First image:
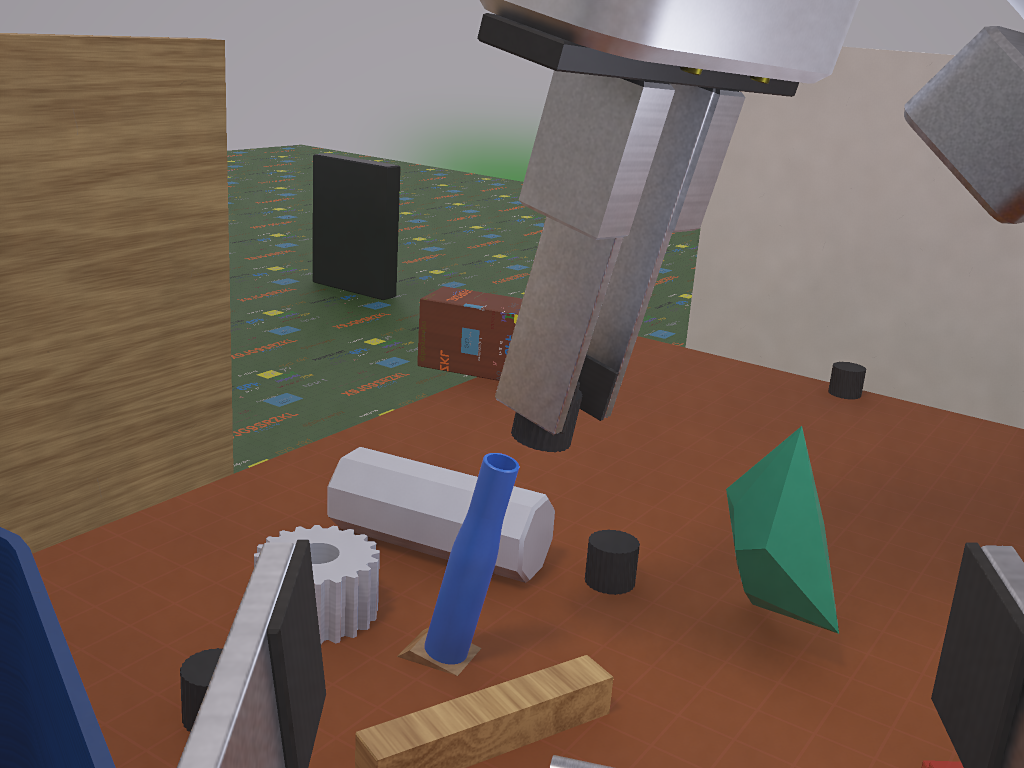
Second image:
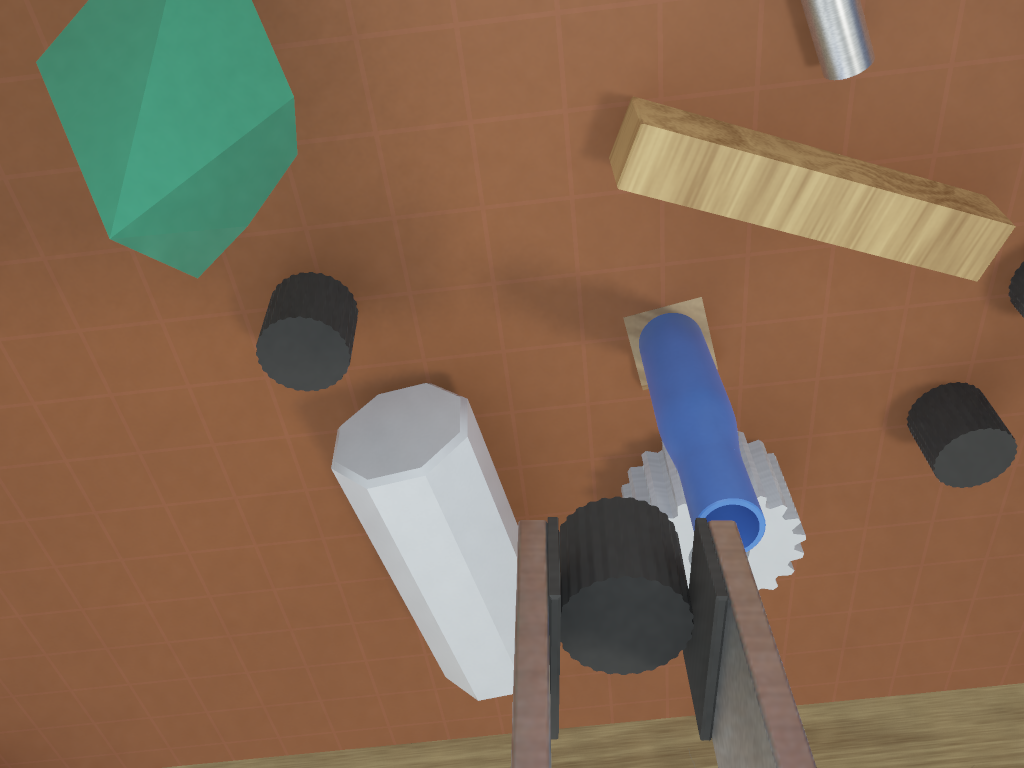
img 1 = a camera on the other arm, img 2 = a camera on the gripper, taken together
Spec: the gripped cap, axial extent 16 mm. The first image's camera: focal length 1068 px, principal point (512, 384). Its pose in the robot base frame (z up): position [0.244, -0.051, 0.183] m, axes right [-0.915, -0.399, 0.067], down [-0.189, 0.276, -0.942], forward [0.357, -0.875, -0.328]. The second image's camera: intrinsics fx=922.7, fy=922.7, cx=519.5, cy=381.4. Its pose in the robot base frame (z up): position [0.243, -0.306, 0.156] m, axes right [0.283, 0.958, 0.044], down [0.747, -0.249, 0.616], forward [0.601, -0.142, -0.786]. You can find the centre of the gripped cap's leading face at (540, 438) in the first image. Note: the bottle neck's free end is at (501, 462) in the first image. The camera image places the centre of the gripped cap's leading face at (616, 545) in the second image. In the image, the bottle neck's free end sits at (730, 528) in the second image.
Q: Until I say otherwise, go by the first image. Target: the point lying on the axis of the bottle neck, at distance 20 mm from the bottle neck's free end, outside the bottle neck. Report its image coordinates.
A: (520, 398)
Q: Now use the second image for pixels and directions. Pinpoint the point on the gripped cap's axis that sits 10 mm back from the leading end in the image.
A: (621, 595)
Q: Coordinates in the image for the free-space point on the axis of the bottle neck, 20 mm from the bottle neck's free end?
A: (760, 623)
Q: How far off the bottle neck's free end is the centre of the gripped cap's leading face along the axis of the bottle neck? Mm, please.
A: 3.6 mm
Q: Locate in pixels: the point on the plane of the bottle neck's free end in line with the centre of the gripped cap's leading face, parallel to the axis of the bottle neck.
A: (614, 530)
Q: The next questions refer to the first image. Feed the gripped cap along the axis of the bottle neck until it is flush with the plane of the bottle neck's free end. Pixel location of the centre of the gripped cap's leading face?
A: (537, 449)
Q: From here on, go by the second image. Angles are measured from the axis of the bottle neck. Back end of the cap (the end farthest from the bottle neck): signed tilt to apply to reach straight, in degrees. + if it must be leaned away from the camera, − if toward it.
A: -4.5°
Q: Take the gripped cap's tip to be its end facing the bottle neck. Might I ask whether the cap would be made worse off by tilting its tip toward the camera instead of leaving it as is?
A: Yes
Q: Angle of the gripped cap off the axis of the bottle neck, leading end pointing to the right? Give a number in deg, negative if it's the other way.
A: 1.4
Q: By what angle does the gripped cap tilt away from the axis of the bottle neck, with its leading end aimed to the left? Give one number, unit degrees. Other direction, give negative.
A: -1.4
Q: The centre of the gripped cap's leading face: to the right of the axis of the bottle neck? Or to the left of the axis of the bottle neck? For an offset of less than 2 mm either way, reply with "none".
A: left
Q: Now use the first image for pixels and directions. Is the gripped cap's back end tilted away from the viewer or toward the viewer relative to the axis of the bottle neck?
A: away
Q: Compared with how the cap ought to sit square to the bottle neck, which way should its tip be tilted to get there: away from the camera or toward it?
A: Away from the camera
